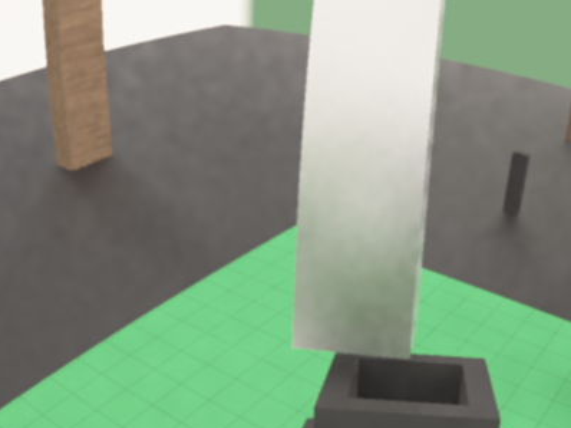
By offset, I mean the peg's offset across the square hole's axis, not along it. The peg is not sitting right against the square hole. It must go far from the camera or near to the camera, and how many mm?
Near to the camera, by 6.5 mm.
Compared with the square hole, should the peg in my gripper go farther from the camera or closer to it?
It should go closer to the camera.
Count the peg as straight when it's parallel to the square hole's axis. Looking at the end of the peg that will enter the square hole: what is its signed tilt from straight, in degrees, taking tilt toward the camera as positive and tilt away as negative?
2°
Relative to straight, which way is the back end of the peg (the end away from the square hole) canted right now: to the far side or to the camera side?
Far side
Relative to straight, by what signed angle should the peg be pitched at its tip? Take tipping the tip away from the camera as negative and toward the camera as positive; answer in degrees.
-2°
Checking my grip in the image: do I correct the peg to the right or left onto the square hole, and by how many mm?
Right, 13.3 mm
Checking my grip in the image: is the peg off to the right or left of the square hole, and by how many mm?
Left, 13.3 mm
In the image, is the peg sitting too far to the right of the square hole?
No
